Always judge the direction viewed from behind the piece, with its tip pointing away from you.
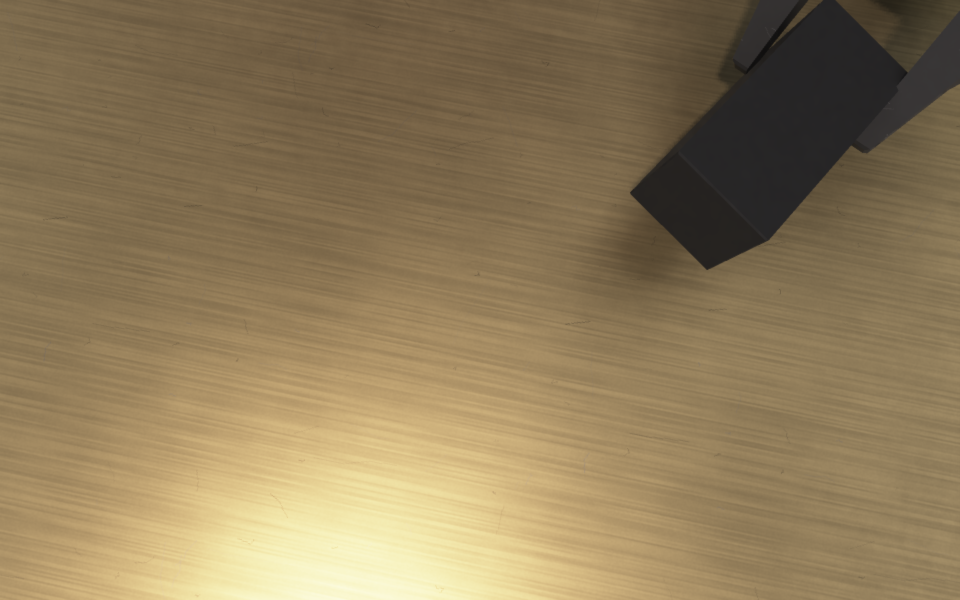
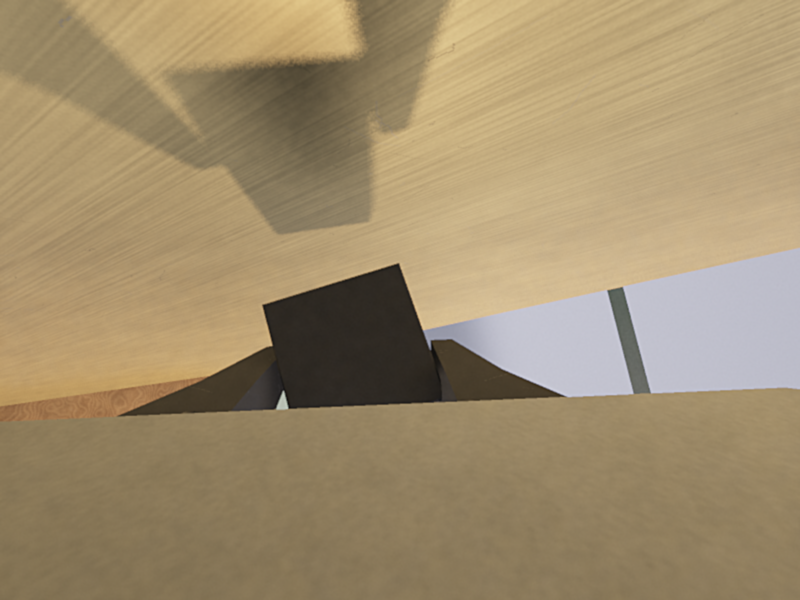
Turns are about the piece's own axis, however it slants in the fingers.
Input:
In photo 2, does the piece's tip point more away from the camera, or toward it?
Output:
away
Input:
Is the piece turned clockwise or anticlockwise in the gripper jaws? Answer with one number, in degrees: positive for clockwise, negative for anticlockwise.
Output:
-16
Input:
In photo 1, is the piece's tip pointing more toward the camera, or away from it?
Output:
toward
